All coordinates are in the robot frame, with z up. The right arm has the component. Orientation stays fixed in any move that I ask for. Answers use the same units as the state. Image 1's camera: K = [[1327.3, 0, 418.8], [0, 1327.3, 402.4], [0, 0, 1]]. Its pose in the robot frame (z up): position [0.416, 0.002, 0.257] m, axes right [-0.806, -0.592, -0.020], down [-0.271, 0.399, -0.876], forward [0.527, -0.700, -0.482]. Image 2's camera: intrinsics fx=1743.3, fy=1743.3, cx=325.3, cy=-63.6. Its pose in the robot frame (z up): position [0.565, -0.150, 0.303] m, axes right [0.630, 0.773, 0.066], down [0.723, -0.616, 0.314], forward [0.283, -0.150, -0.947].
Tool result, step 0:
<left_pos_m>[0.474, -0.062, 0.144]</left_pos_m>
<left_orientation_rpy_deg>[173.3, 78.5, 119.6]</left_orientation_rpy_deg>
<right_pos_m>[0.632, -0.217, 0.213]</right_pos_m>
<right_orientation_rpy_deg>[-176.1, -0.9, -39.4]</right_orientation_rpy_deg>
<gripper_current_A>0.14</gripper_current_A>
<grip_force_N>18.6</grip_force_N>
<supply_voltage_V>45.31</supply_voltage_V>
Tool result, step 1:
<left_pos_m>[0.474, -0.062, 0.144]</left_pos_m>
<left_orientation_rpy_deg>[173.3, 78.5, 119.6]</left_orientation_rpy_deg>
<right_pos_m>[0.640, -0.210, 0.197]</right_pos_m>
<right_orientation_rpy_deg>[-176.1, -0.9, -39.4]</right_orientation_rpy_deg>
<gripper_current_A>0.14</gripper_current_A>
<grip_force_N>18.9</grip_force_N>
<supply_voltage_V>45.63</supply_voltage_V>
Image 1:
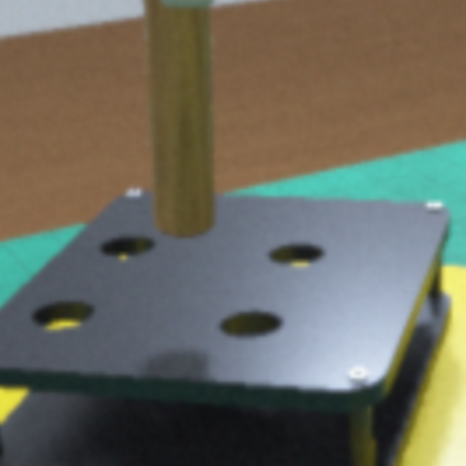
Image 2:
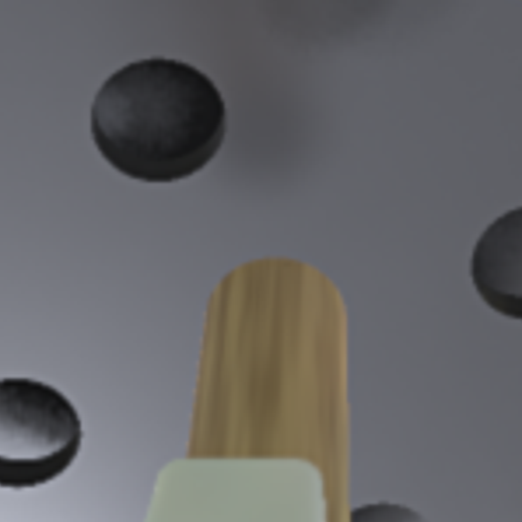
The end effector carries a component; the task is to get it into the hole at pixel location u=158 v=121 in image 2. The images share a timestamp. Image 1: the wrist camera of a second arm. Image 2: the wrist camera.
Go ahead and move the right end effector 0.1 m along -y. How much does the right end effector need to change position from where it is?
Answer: [0.000, -0.100, 0.000]
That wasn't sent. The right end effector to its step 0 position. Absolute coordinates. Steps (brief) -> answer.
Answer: Now at [0.640, -0.210, 0.197]
Move by [-0.008, -0.007, 0.016]
x: 0.640 - 0.008 = 0.632
y: -0.210 - 0.007 = -0.217
z: 0.197 + 0.016 = 0.213
Answer: [0.632, -0.217, 0.213]
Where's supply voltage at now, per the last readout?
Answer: 45.63 V
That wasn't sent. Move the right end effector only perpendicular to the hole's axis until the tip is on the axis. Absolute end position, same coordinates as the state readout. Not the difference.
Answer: [0.622, -0.212, 0.197]
